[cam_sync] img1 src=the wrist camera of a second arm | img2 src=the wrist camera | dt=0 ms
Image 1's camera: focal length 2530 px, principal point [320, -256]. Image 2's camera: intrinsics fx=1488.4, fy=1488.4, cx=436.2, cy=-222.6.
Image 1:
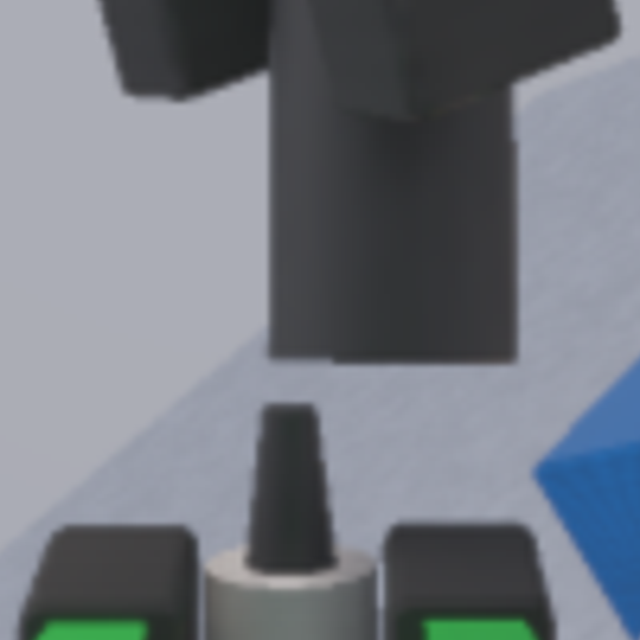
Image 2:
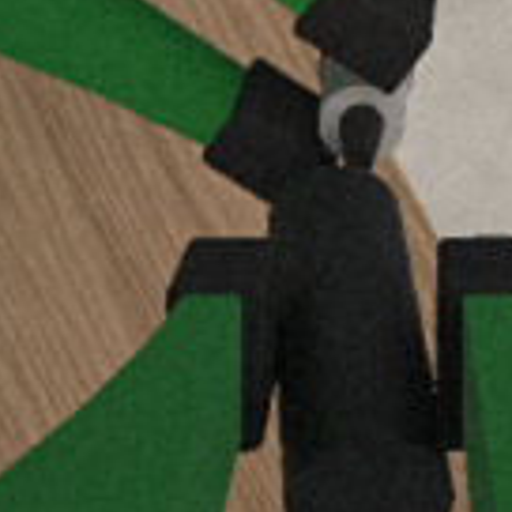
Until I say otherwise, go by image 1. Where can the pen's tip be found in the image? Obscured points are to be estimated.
[289, 407]
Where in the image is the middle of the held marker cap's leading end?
[393, 363]
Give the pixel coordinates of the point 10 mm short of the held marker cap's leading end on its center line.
[392, 196]
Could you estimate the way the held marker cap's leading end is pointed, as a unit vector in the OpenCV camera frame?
[-0.01, 0.97, -0.24]
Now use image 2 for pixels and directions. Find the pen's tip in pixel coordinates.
[358, 163]
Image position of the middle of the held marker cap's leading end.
[333, 219]
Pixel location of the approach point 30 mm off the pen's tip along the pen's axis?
[345, 324]
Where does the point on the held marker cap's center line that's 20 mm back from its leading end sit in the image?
[349, 345]
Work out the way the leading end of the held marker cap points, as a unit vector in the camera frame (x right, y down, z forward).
[-0.14, -0.36, 0.92]
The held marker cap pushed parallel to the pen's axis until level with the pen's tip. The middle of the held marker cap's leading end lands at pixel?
[335, 208]
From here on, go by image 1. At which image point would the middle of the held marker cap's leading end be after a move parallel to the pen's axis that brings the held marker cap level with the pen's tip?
[393, 403]
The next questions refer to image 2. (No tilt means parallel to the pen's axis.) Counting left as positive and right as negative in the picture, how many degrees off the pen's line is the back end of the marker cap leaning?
-8°
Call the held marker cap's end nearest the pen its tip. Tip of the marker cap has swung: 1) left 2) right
1
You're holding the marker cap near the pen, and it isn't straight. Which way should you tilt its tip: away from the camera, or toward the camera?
away
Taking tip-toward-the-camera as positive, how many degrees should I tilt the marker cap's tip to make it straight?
-6 degrees
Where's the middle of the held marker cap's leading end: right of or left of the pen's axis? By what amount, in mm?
2.2 mm left
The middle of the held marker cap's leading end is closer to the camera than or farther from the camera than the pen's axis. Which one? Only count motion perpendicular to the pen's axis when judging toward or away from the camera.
farther
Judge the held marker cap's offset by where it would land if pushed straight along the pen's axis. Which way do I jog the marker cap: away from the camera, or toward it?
toward
